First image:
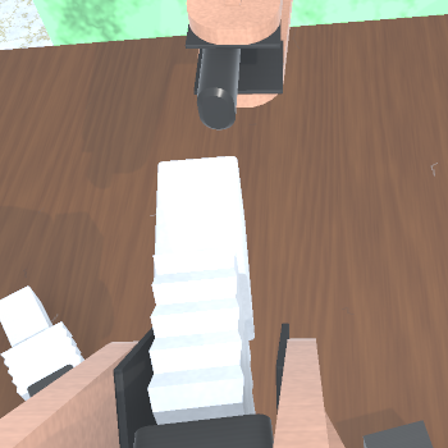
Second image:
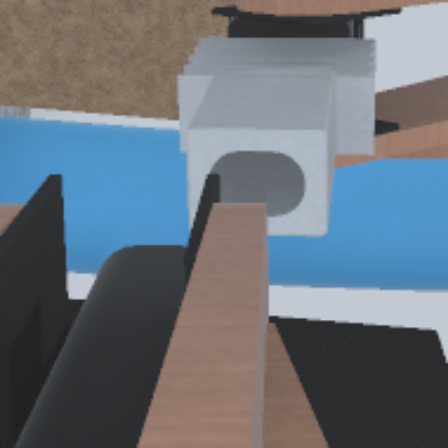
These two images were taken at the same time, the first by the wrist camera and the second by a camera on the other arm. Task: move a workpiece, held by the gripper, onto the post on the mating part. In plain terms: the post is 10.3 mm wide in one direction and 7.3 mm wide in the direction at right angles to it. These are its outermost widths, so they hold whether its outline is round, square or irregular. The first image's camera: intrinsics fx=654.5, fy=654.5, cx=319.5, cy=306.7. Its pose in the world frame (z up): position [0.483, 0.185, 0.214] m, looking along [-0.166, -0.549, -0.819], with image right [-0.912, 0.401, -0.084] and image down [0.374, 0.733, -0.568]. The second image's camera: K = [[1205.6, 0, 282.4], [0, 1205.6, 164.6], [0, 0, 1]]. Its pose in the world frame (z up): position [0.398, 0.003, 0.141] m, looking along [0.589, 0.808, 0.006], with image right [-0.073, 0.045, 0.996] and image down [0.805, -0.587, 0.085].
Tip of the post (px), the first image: [216, 113]
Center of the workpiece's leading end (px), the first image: [203, 194]
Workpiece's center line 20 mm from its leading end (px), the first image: [206, 288]
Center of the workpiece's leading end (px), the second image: [256, 184]
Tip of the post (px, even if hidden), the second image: [160, 282]
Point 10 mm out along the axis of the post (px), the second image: [171, 246]
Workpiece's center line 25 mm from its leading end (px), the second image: [276, 114]
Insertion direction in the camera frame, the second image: [-0.01, 0.24, -0.97]
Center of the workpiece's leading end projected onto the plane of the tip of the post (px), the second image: [246, 272]
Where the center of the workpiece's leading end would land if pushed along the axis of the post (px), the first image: [215, 81]

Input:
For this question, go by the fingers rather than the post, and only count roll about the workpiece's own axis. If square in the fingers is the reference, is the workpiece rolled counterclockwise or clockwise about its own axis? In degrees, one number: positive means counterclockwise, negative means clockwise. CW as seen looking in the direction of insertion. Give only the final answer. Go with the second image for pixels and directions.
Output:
0

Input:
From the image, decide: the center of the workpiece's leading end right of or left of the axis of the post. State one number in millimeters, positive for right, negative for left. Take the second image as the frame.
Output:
6.9

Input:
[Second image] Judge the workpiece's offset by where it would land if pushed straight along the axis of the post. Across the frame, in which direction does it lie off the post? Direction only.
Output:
right

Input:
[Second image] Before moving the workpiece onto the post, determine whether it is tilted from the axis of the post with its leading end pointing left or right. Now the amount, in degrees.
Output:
3° left

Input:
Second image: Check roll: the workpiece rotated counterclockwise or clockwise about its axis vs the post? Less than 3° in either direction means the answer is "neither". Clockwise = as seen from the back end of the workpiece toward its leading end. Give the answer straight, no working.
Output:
neither

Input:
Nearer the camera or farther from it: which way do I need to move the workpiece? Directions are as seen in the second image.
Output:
Farther from it.

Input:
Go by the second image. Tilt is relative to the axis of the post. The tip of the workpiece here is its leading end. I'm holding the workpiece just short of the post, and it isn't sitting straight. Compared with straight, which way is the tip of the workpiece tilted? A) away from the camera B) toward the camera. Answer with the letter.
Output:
A

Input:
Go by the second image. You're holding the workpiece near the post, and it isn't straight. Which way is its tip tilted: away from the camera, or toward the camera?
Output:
away
